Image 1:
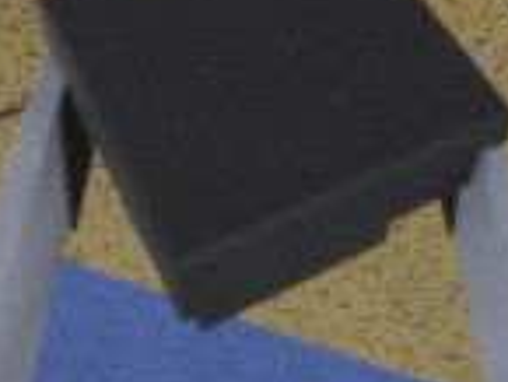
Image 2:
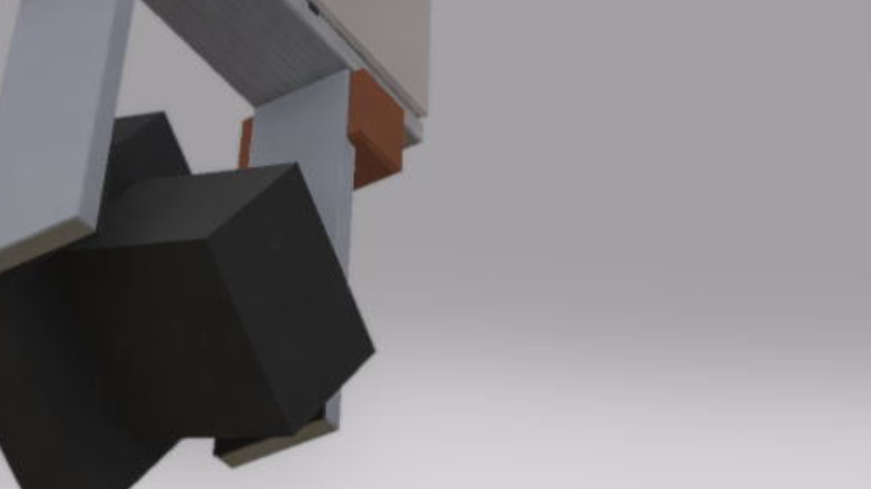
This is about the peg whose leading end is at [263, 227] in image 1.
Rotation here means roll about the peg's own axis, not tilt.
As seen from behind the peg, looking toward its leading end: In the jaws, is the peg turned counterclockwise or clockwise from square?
counterclockwise
